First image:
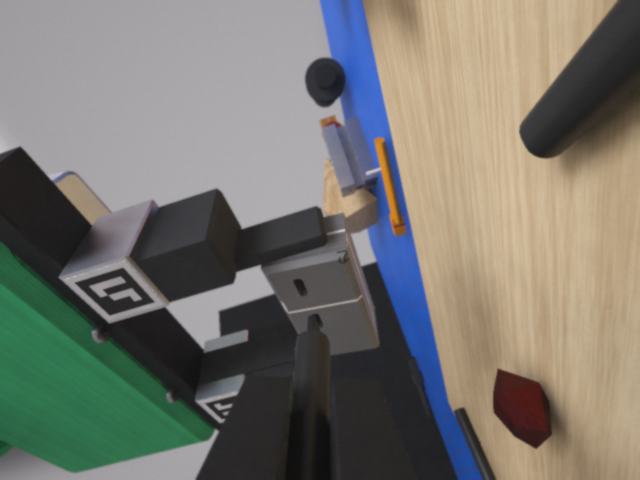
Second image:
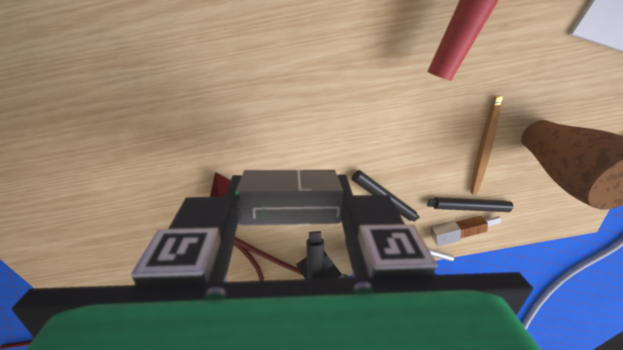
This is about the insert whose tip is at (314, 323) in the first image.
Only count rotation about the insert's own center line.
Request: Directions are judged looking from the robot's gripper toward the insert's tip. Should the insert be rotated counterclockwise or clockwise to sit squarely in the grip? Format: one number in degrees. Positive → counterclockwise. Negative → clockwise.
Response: -16
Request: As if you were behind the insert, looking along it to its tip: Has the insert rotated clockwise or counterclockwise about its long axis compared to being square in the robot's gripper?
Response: Counterclockwise
